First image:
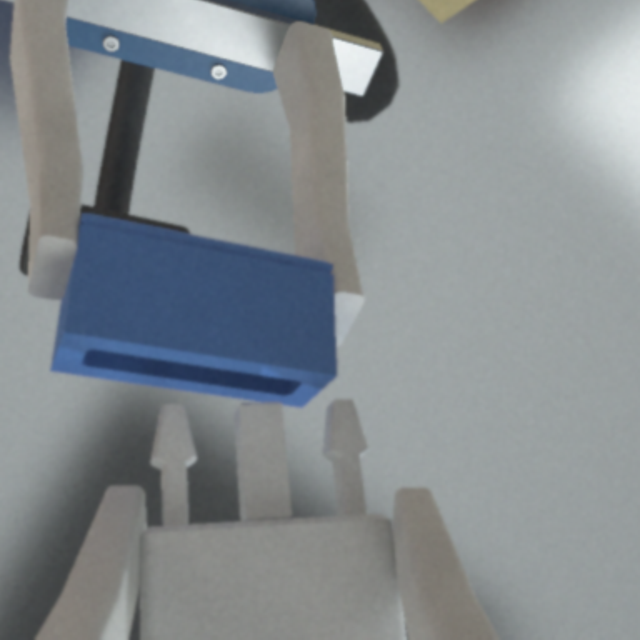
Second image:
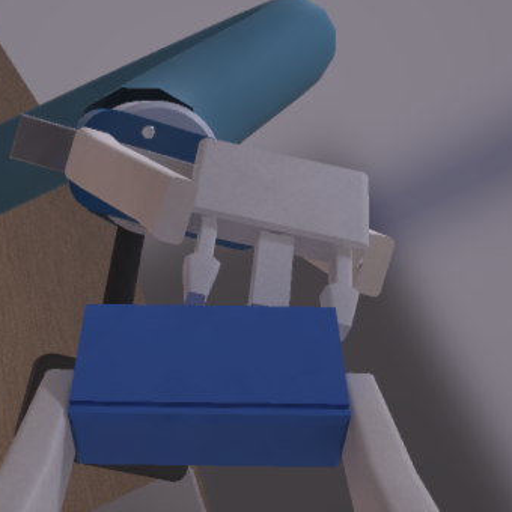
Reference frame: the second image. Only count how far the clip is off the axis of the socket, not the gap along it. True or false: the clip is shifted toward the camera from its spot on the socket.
False

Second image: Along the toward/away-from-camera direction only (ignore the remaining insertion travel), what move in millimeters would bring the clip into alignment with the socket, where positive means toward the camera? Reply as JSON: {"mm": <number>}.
{"mm": 2}

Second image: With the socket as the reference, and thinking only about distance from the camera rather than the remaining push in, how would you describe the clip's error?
Further from the camera than the target

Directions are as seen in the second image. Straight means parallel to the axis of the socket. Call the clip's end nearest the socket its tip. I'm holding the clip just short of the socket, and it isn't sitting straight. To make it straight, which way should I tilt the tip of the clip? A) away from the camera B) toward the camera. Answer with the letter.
B

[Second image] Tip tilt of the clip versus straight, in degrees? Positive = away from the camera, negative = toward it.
+5°

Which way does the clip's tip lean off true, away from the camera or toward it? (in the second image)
Away

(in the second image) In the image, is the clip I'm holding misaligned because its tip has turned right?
No

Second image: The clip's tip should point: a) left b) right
b

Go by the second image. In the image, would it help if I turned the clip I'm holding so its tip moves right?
Yes

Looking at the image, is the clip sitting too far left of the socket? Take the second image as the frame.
No

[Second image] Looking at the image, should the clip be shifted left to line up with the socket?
Yes

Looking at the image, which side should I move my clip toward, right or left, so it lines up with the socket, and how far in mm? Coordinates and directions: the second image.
Left, 11 mm
